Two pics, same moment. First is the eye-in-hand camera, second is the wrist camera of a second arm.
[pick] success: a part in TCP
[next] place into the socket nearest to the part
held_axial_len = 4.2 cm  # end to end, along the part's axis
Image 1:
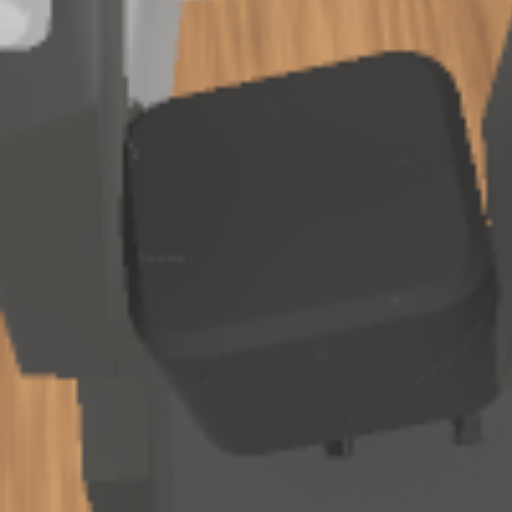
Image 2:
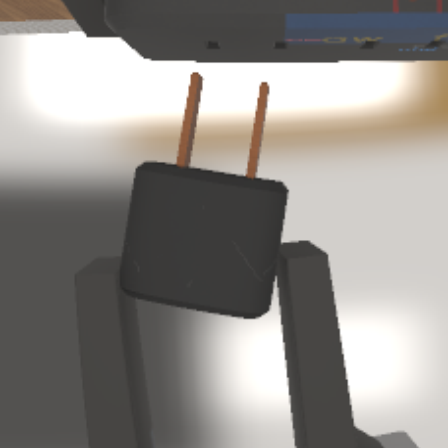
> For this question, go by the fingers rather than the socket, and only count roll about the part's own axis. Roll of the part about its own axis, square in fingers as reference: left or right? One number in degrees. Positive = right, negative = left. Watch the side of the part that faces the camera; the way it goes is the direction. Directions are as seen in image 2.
-8
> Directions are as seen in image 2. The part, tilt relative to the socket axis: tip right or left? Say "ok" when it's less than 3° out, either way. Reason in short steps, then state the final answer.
Tip at x=231, y=78
30 mm back along its center line: x=206, y=237
If it were straight, that would be at x=230, y=240
The difference has a component of 24.4 px left
At about 5.51 px/mm, that's 24.4 / 5.51 = 4.4 mm
Its rear end leans asin(4.4 / 30) = 8° that way, so its tip points right
Final answer: Right
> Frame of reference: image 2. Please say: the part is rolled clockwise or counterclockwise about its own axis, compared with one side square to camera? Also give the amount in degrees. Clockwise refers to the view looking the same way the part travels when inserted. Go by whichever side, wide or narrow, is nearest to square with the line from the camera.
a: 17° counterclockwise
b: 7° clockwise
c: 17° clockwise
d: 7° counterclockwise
d
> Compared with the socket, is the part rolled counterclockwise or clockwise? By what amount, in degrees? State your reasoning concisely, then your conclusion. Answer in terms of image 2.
Across its tip, its midline runs from x=194, y=73 to x=269, y=84
Matched to the socket, that would run from x=193, y=73 to x=269, y=84
So it's rolled about 2° counterclockwise
Final answer: Counterclockwise, 2°
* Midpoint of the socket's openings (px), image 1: x=400, y=415
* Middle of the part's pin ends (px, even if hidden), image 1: x=373, y=396
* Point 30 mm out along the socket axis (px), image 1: x=407, y=279
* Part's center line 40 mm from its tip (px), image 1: x=296, y=201
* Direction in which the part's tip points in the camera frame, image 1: [0.22, 0.43, 0.88]
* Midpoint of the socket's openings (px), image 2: x=246, y=45
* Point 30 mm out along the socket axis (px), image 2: x=245, y=206
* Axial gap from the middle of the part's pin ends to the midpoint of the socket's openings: 6.3 mm
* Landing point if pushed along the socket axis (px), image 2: x=231, y=45
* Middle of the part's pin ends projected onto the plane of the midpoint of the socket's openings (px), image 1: x=372, y=421
